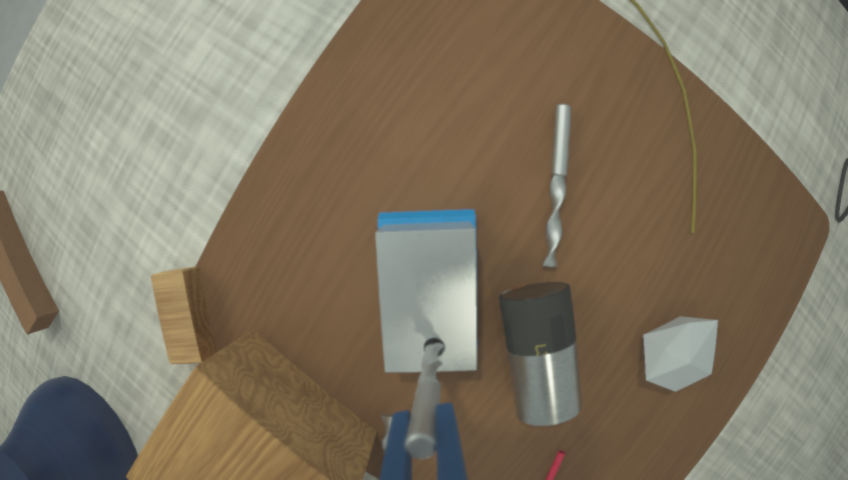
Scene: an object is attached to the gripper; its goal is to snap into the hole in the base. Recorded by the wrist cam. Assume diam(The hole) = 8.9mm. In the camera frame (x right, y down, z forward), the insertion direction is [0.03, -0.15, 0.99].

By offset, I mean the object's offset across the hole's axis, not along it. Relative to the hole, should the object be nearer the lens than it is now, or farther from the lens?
Farther

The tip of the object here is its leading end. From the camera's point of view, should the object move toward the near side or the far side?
Toward the far side.

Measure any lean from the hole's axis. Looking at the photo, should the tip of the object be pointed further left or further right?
It should be pointed further left.

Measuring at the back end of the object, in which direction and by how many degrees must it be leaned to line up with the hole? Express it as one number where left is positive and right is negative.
-2°

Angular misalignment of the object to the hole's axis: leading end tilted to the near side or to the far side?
Far side

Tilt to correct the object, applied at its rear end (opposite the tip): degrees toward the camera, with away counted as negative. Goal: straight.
-4°
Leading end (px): [434, 347]
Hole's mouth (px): [434, 347]
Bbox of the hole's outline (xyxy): [423, 338, 444, 357]
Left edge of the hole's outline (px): [423, 347]
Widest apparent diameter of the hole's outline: 21 px
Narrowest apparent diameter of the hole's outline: 19 px
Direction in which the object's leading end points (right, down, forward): [0.07, -0.09, 0.99]
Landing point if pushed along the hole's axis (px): [434, 345]
